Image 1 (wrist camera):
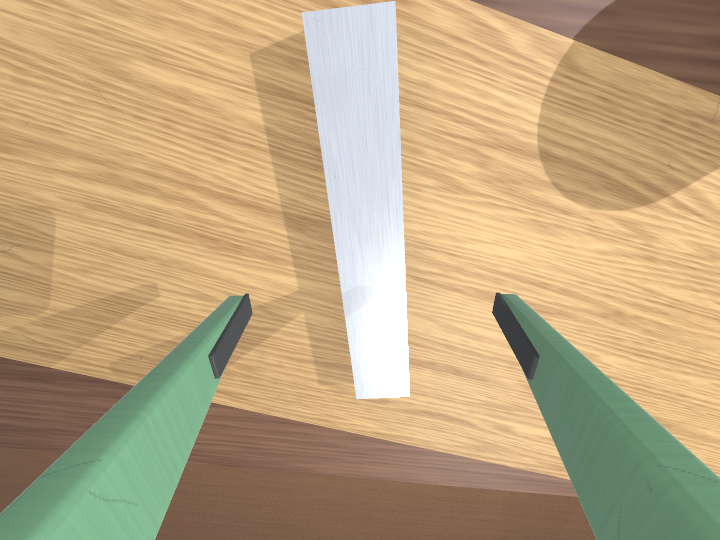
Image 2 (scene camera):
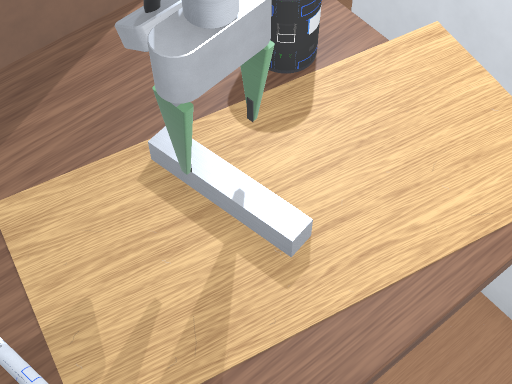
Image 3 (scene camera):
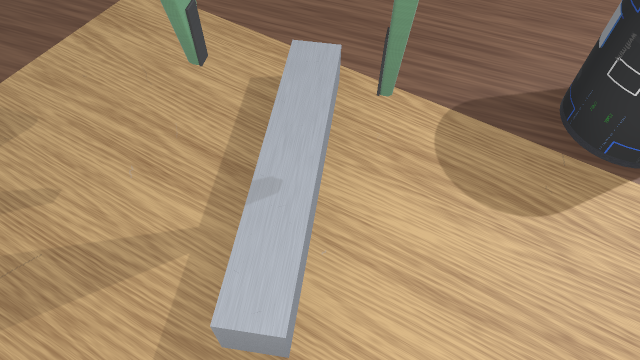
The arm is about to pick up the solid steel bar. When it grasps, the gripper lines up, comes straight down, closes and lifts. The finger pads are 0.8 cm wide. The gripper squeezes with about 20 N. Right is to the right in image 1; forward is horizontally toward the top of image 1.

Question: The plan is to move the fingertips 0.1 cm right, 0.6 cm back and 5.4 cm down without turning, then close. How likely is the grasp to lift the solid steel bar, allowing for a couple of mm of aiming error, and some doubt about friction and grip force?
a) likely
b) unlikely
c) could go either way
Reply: c

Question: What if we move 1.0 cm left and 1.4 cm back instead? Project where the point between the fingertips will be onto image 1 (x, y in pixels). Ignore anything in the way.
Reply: (341, 335)

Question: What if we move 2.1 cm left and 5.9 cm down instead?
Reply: (326, 233)

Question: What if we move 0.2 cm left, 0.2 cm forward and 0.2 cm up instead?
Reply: (363, 301)

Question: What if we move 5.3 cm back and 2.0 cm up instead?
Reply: (368, 462)
